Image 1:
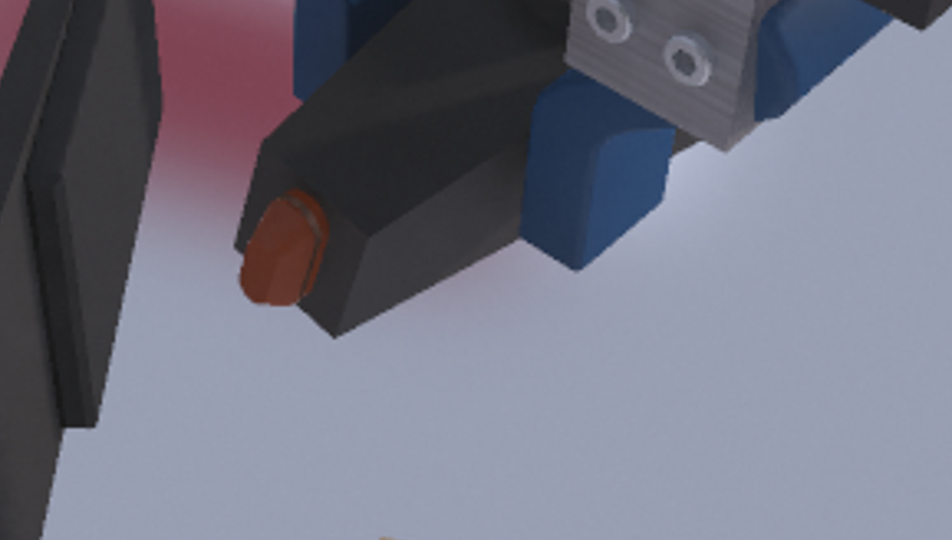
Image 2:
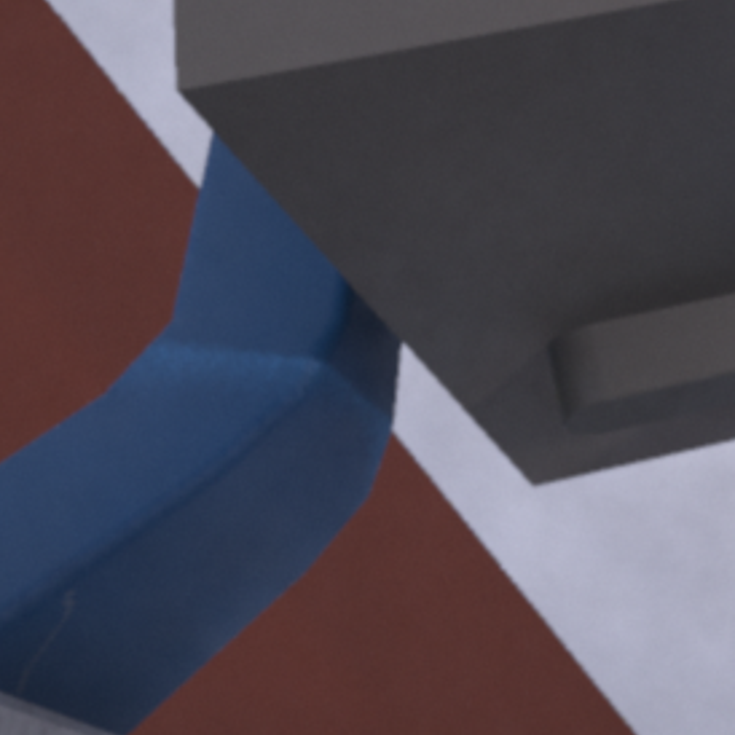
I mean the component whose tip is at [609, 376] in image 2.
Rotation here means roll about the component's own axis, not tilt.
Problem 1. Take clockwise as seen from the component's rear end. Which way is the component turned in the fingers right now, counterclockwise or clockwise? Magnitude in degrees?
13° counterclockwise
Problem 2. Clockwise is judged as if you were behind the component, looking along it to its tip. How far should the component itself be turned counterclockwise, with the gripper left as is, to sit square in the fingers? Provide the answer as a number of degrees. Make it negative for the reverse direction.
-13
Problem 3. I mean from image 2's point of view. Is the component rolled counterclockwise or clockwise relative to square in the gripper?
counterclockwise
